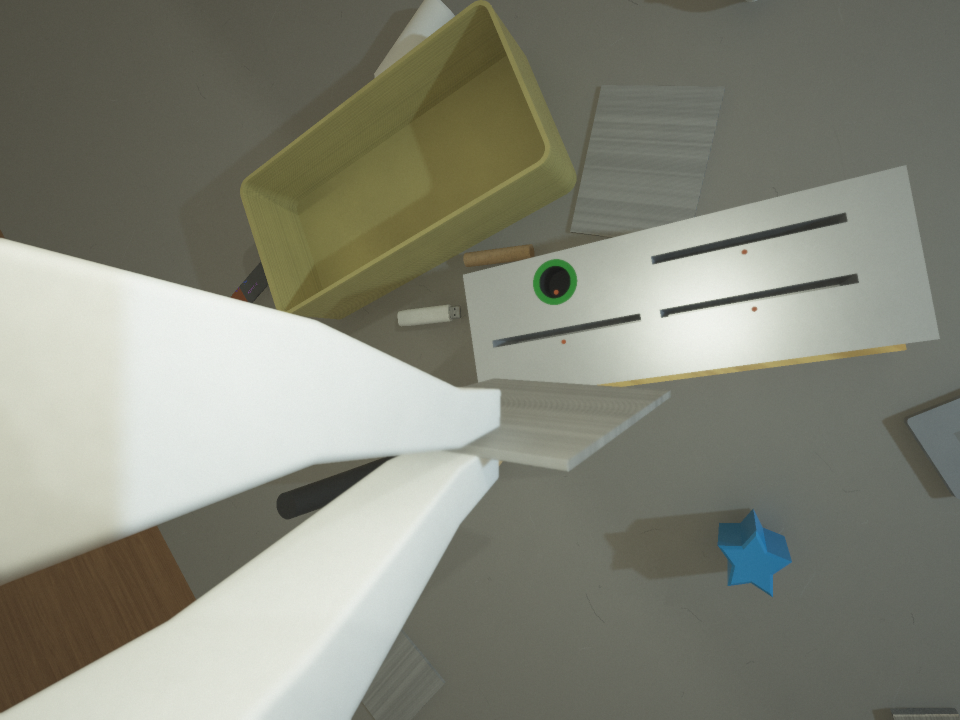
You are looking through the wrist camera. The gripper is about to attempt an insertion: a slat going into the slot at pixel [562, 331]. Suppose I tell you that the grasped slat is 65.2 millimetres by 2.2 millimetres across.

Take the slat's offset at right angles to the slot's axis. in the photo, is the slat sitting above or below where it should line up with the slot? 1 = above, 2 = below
2
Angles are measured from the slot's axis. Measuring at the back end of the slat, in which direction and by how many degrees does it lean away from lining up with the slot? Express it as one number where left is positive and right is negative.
+7°
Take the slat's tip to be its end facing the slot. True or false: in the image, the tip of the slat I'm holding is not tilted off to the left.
True
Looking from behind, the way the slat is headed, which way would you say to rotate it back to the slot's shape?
Counterclockwise.
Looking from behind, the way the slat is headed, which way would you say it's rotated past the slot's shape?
Clockwise.
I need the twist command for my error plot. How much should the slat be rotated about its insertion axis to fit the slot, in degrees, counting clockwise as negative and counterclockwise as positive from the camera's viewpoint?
11°
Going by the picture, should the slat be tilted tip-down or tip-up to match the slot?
tip-down
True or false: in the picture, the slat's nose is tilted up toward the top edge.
True
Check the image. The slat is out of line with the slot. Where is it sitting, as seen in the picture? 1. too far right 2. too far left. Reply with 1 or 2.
1
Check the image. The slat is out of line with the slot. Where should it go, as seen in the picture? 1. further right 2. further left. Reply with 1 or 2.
2
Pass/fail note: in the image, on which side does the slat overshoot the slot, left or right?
Right
